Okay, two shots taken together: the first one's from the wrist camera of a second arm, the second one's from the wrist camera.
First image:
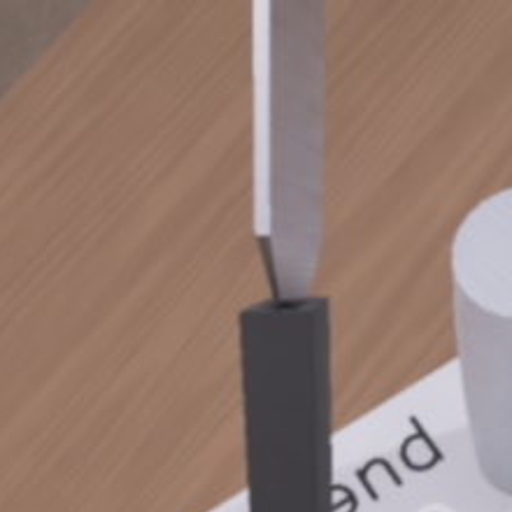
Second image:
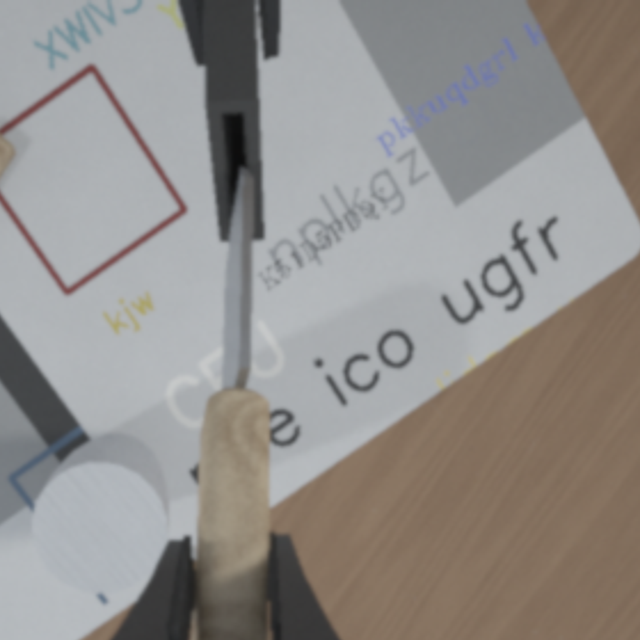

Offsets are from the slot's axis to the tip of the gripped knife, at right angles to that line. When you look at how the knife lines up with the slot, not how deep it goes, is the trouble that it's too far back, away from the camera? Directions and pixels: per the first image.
Yes
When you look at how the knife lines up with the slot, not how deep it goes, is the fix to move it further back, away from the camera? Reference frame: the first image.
No
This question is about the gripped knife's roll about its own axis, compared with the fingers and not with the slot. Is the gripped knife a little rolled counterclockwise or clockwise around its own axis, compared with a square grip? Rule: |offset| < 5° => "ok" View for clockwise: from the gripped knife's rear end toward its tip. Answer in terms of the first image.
Clockwise
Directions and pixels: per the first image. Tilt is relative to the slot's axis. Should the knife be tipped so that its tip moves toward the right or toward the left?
Its tip should move toward the right.
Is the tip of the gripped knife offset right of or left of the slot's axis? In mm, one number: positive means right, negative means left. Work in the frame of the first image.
0
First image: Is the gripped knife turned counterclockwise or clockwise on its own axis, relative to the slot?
Clockwise
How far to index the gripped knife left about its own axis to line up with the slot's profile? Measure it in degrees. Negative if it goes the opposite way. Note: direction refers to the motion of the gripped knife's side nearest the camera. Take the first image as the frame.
-11
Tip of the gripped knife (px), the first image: (291, 298)
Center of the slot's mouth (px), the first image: (289, 303)
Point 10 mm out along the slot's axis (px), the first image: (286, 226)
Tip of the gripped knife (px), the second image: (239, 195)
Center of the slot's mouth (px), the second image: (237, 177)
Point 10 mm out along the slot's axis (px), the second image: (238, 218)
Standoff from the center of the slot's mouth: 0 mm
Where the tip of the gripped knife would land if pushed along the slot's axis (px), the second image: (239, 194)
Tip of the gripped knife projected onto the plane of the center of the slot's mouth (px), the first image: (291, 301)
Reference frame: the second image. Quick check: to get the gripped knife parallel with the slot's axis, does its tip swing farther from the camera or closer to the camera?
Farther
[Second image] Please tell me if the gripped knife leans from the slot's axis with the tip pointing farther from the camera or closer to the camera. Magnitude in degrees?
2° closer
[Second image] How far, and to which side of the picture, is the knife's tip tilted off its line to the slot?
2° to the right
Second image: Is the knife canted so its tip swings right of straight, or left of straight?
Right
